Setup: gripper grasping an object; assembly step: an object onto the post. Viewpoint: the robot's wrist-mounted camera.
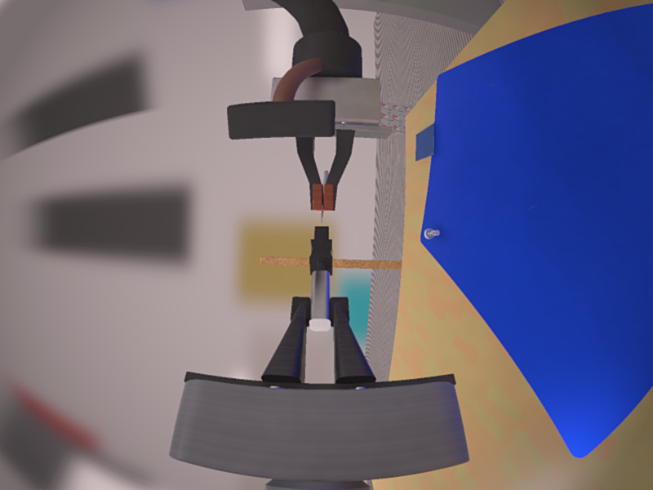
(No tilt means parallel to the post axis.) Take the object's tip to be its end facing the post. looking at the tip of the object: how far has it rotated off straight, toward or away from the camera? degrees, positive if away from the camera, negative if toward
-9°

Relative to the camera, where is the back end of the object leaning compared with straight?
Away from the camera

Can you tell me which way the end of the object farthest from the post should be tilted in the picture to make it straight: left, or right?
Left

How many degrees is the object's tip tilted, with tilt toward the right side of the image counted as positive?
-2°

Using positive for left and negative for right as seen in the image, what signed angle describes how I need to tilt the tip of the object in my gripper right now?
-2°
